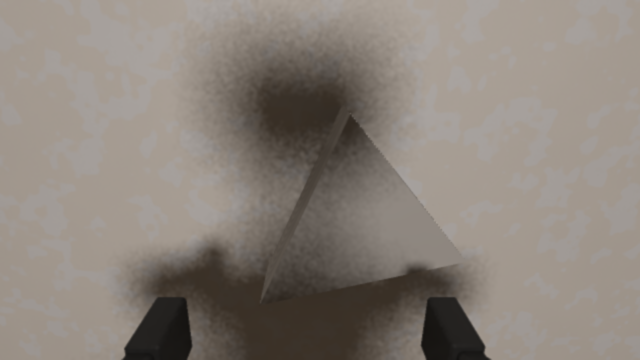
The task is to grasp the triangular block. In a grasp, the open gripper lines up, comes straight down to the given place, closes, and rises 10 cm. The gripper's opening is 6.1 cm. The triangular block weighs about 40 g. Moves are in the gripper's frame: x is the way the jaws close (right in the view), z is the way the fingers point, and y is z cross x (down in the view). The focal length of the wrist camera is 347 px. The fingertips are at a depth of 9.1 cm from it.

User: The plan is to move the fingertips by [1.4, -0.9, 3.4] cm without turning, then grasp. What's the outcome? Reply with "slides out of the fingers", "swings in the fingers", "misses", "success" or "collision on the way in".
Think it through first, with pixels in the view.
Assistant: Open fingertips: [260, 230] and [435, 231]
Their height above the table: 1.1 cm
Way in: a finger hits the triangular block at [451, 242].
Answer: collision on the way in

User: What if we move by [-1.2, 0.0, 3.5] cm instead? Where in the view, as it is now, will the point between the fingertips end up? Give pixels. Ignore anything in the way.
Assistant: [275, 251]
